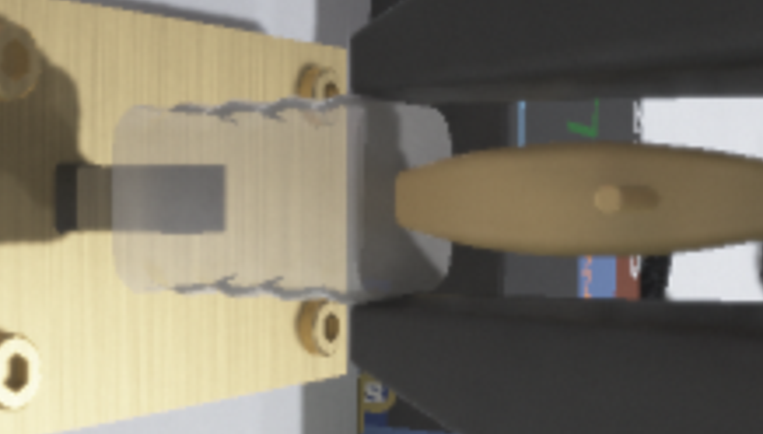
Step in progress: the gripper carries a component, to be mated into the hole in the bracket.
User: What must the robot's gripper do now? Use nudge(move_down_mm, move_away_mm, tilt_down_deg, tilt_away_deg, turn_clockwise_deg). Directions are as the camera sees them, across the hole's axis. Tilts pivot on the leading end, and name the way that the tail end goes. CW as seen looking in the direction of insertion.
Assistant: nudge(-0.1, 0.0, 0, 0, 0)

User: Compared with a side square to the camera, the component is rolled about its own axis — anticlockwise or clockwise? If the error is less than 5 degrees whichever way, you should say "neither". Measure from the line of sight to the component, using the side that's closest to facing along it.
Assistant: neither

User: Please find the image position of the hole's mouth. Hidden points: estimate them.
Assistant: [80, 198]

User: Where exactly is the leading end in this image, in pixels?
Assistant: [98, 198]

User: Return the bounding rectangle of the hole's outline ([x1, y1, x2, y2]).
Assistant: [55, 162, 104, 233]

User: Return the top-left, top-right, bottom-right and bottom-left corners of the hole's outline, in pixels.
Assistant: [55, 162], [104, 163], [104, 232], [55, 233]

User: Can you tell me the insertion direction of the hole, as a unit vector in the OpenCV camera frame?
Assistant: [-0.89, 0.00, 0.46]

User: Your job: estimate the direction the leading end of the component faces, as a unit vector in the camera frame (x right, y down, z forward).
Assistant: [-0.89, 0.00, 0.46]

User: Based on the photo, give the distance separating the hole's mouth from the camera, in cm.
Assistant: 10.4 cm

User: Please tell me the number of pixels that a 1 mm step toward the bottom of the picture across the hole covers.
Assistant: 12.5

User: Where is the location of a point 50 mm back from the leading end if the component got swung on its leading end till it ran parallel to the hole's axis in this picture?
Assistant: [718, 199]

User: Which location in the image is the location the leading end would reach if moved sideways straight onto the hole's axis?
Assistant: [98, 198]

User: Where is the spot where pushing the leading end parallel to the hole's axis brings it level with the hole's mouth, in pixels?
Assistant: [80, 198]
